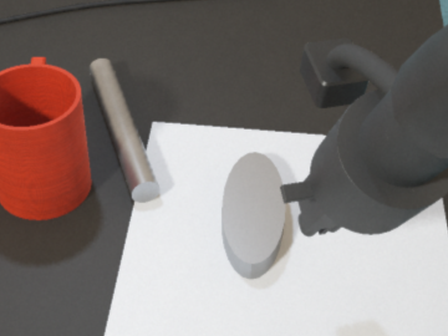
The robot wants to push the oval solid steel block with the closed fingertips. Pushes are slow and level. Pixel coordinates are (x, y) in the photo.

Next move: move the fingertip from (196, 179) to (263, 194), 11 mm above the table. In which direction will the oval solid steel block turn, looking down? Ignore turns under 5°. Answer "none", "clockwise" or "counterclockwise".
clockwise
